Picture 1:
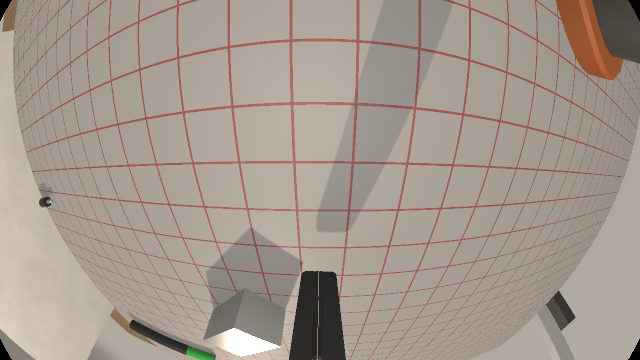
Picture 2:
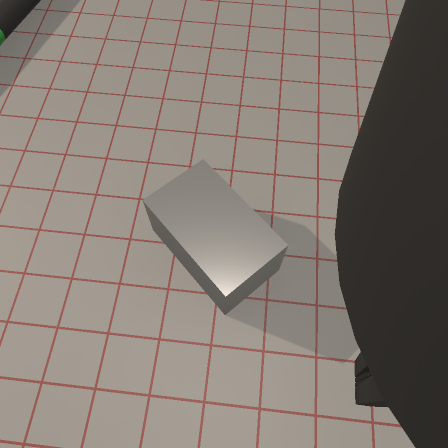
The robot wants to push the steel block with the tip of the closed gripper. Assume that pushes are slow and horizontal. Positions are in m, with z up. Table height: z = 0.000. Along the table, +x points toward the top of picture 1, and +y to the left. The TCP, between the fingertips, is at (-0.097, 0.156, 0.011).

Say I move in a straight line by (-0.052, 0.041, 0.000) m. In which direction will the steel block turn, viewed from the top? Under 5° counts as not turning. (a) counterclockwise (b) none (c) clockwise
b

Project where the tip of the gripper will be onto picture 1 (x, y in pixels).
(258, 316)

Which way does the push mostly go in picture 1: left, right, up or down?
left
